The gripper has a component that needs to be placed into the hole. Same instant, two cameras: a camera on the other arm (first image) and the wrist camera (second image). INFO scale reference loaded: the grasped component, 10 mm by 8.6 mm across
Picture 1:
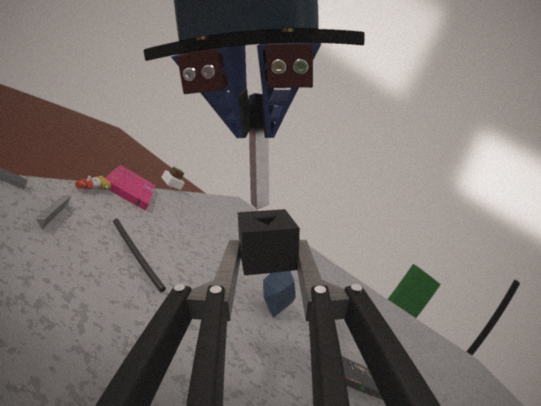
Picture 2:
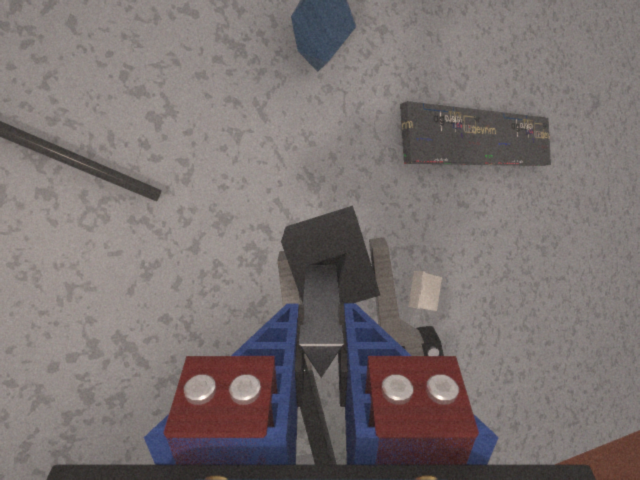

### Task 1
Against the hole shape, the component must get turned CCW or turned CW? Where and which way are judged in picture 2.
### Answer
CCW
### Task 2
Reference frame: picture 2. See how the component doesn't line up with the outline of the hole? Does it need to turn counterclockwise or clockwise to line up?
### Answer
counterclockwise
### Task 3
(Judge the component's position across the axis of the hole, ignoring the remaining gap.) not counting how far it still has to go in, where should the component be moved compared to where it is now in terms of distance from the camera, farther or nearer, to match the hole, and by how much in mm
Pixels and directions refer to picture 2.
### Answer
farther, 1 mm
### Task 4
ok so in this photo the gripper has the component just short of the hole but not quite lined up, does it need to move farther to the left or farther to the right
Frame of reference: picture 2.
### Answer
farther to the right
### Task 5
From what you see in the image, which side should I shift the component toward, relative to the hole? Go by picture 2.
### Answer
The right
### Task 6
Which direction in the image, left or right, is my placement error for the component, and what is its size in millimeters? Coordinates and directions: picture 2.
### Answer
Left, 4 mm
